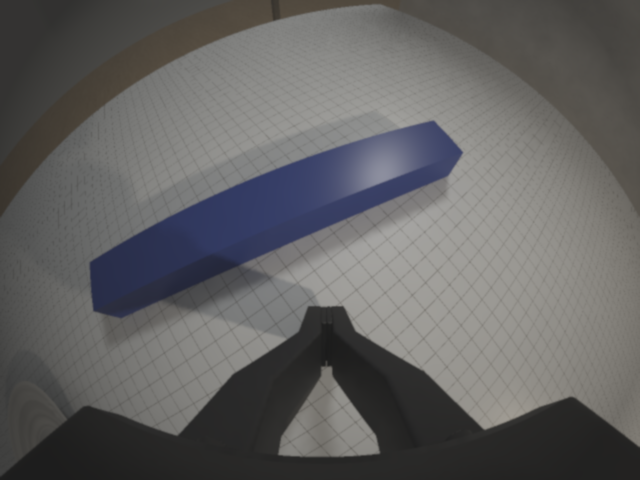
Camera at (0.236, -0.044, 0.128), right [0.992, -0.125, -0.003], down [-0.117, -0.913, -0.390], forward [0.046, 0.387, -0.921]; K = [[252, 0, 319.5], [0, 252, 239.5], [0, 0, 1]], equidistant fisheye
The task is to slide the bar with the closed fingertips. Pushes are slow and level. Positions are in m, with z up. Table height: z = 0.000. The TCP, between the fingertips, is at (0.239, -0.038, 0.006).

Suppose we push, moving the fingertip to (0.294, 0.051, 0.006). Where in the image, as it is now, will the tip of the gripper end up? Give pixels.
(391, 167)

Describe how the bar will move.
It slides, and turns counterclockwise by about 10° (seen from above).

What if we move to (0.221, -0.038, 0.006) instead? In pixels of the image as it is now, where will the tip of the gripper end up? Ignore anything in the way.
(288, 330)
